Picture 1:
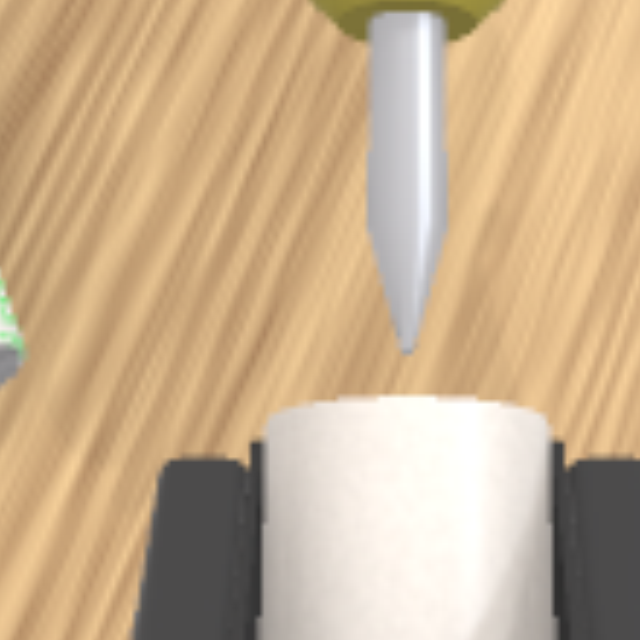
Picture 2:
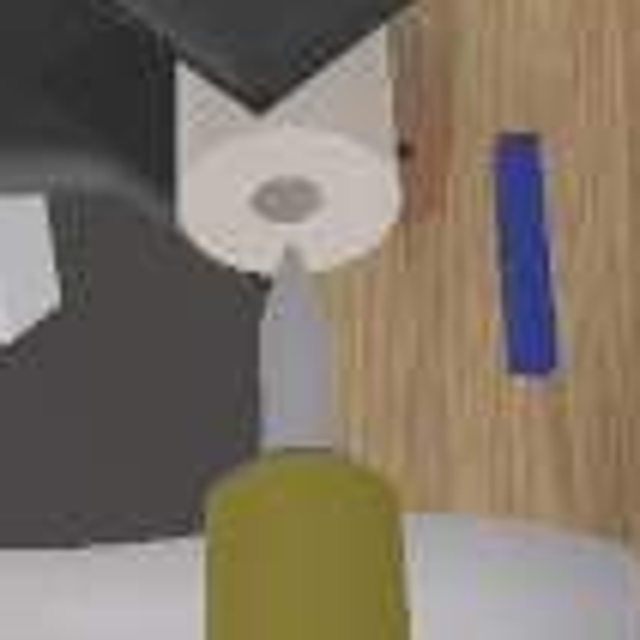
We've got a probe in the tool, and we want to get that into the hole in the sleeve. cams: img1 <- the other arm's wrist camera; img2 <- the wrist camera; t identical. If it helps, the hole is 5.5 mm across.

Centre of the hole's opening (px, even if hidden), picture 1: [407, 423]
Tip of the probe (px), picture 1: [407, 353]
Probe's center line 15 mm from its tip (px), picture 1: [407, 117]
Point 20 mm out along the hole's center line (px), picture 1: [407, 104]
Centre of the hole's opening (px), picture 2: [289, 204]
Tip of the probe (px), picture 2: [290, 245]
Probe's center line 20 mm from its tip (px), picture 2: [300, 468]
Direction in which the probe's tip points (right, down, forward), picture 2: [-0.03, -0.70, 0.71]
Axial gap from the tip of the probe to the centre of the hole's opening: 4.2 mm
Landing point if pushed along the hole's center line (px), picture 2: [289, 204]
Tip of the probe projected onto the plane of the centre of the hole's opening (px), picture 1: [407, 423]
